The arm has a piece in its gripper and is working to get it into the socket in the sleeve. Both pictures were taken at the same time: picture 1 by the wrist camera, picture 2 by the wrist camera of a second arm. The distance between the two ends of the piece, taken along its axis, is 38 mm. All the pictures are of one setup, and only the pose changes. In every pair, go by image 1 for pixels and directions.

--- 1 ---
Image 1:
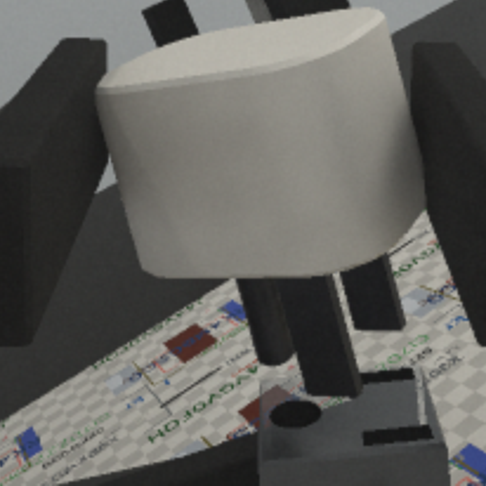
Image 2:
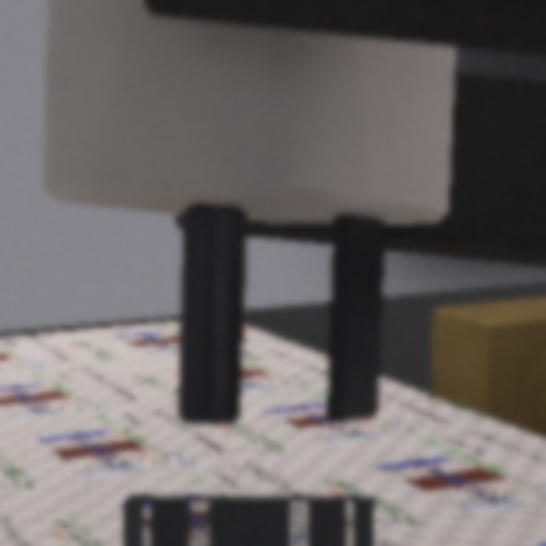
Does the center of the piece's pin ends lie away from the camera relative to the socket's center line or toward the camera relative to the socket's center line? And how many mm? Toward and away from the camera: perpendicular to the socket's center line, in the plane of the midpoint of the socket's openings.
0.0 mm
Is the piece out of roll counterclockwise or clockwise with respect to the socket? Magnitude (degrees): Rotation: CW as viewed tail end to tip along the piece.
30° clockwise
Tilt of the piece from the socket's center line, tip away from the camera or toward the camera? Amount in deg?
2° away
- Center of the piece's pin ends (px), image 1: (320, 359)

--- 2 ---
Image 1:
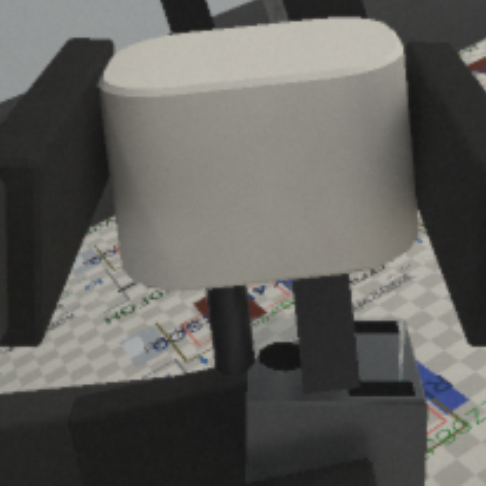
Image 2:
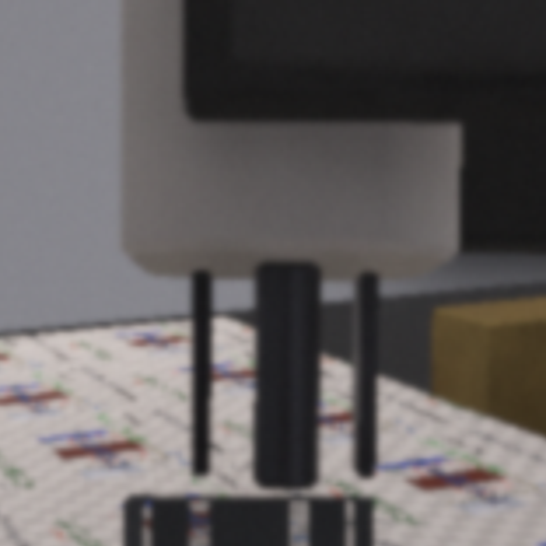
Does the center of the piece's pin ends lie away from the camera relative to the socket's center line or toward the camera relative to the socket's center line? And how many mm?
2.9 mm toward
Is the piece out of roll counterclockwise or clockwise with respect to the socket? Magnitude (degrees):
0°
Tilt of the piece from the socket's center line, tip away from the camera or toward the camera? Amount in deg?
1° away
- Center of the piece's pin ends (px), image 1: (285, 360)

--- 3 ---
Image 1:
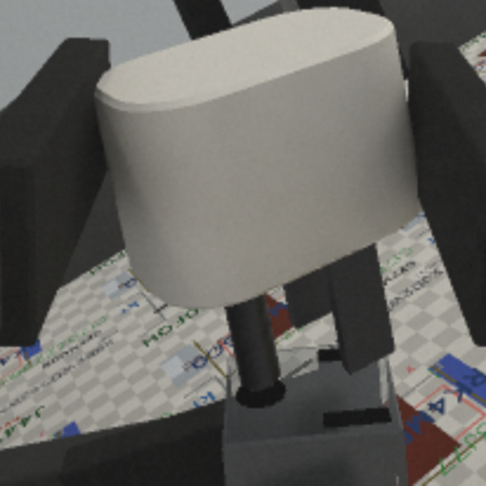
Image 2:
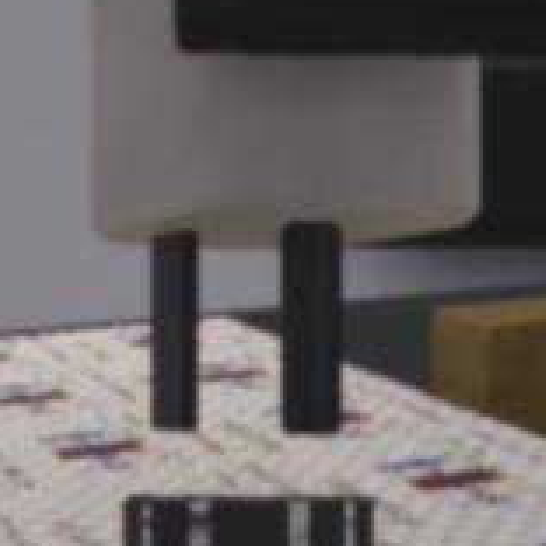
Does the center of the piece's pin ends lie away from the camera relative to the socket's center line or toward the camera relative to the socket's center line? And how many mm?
2.0 mm toward
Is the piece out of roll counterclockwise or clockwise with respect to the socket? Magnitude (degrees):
27° counterclockwise
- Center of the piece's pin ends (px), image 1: (305, 358)

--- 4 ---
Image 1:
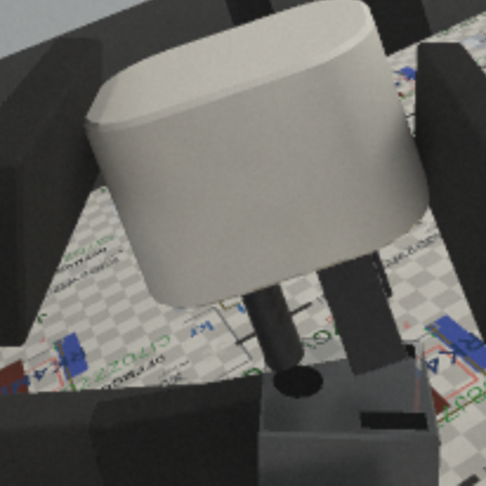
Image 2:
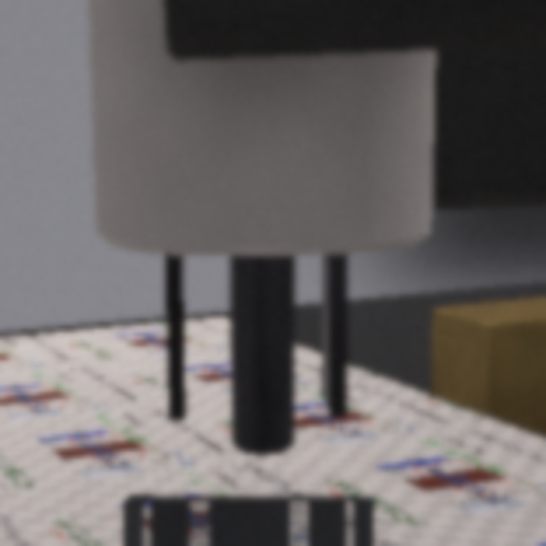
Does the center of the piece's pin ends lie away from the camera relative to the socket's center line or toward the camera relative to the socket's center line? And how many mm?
0.9 mm toward
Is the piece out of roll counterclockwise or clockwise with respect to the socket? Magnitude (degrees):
3° counterclockwise
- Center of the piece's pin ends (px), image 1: (333, 345)

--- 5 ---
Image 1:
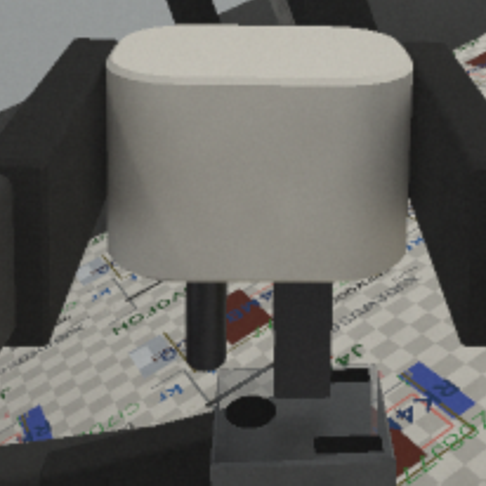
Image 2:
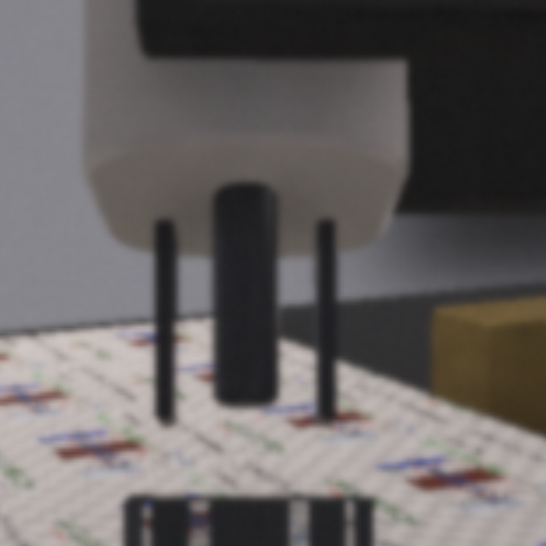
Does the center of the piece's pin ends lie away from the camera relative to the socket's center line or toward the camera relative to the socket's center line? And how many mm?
0.2 mm away
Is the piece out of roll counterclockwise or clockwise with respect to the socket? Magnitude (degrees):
0°
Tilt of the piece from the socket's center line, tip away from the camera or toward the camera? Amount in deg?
0°
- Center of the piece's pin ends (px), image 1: (255, 362)
